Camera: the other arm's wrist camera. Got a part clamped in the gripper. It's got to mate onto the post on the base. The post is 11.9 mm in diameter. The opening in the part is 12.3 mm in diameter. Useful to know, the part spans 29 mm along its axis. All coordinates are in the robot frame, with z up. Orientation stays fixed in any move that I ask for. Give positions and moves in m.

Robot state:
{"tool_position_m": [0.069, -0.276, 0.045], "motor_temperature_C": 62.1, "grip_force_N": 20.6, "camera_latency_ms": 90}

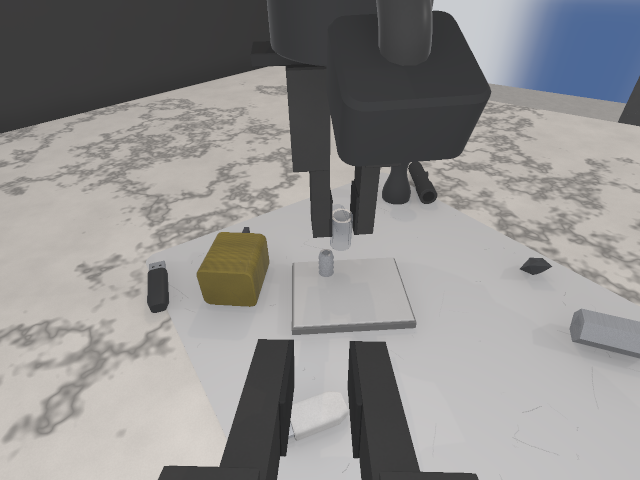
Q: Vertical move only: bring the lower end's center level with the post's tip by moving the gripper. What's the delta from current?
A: [0.000, 0.000, -0.001]
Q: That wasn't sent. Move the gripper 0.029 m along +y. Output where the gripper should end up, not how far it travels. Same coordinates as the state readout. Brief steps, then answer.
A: Now at [0.069, -0.276, 0.045]
Move by [0.000, 0.029, 0.000]
x: 0.069 + 0.000 = 0.069
y: -0.276 + 0.029 = -0.247
z: 0.045 + 0.000 = 0.045
=> [0.069, -0.247, 0.045]
